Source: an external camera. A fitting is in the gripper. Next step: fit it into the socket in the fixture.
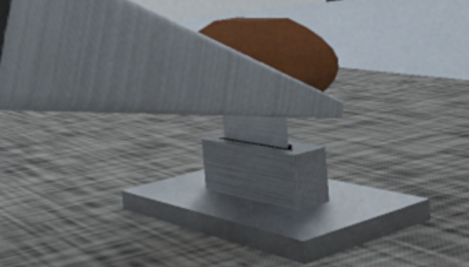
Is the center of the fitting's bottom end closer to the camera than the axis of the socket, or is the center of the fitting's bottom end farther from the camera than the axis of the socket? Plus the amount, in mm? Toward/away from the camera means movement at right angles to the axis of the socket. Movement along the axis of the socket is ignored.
0 mm
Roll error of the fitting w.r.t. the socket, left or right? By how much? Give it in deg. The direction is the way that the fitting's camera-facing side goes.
0°
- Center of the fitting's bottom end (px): (260, 141)
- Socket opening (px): (260, 142)
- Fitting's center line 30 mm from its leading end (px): (251, 34)
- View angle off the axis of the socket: 78°
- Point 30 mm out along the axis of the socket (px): (251, 35)
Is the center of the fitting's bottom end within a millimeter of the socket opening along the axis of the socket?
Yes
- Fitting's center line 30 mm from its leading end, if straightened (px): (251, 34)
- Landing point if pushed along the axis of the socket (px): (260, 142)
